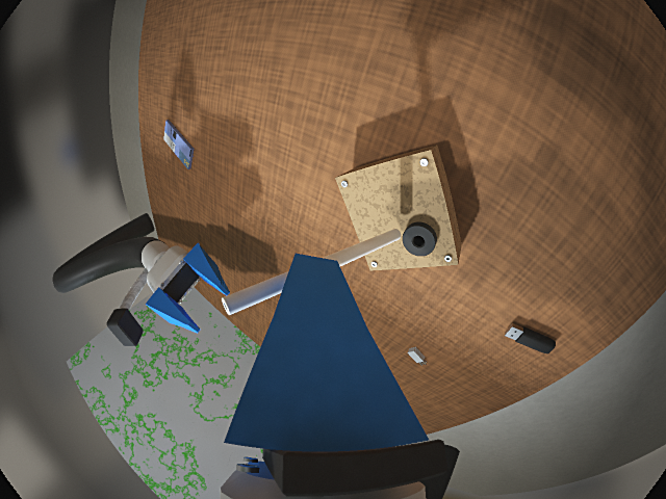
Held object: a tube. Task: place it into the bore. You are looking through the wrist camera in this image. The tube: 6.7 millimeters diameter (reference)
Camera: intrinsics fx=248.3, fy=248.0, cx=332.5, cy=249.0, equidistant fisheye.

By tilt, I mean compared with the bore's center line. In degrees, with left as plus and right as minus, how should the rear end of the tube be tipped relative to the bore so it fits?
-19°

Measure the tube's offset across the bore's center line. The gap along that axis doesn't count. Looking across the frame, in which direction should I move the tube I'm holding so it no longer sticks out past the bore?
To the right.

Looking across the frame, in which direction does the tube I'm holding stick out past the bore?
To the left.

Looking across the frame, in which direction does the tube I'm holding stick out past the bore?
To the left.
